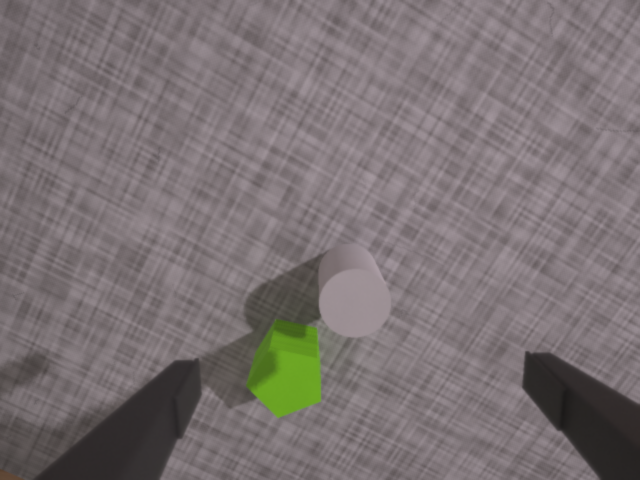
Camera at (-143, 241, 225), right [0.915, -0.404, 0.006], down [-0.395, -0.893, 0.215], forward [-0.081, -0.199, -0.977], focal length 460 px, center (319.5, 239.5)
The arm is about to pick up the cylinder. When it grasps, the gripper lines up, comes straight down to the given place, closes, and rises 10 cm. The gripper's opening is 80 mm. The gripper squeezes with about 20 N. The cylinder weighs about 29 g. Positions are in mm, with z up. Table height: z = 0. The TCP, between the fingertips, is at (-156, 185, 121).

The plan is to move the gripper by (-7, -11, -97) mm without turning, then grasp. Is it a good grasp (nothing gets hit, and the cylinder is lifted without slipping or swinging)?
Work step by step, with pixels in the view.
Open fingertips: (250, 296) and (424, 292)
Their height above the table: 24 mm
Way in: clear.
The fingers overlap it by 22 mm from their tips.
Width at the pads: 29 mm
Once gripped, the pads press on it head-on.
Weight: about 29 g
Center of mass: (351, 286), 3 mm horizontally from the middle of where it's gripped
The pads can hold that.
Answer: Yes.

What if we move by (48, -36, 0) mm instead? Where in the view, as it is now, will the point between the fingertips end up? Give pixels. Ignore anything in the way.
(589, 421)

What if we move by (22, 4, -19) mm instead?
(420, 298)

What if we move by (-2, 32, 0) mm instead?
(301, 260)

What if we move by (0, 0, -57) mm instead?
(346, 296)
